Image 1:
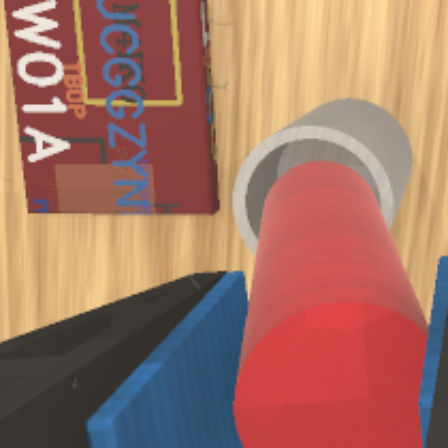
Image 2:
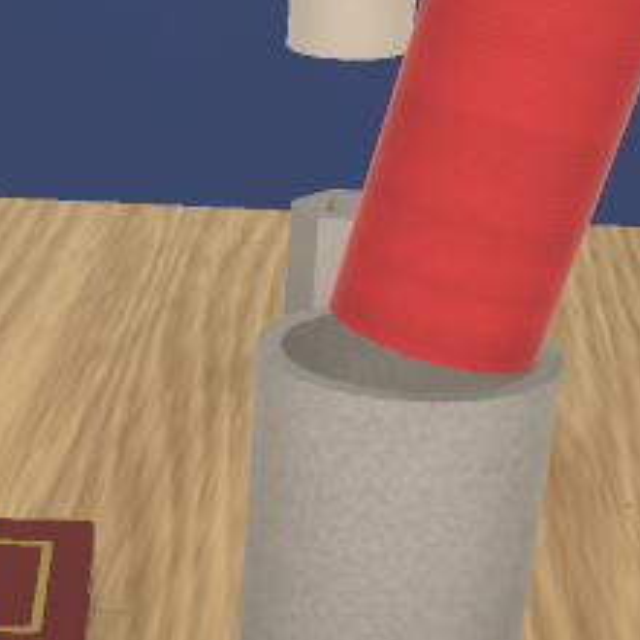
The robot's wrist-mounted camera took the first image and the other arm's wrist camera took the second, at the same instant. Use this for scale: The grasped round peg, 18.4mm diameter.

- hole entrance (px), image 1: [313, 205]
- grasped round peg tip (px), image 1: [321, 216]
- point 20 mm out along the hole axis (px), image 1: [285, 239]
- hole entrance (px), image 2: [408, 348]
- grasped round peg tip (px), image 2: [432, 330]
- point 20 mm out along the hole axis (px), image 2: [433, 113]
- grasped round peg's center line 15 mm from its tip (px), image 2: [490, 158]
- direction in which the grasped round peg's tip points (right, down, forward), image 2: [-0.21, 0.85, 0.49]
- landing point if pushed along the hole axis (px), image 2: [429, 353]
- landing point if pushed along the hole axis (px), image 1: [323, 213]
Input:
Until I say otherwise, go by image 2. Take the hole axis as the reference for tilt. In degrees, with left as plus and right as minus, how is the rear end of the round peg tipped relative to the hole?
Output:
-12.0°
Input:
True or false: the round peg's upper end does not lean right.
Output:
false
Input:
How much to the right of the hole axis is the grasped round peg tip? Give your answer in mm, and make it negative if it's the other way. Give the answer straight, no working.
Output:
1.9
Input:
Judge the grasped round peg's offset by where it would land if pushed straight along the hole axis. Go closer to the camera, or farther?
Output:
Farther.
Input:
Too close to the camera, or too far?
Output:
Too close.
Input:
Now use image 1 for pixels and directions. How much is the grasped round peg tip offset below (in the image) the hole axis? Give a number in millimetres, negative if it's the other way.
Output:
1.3
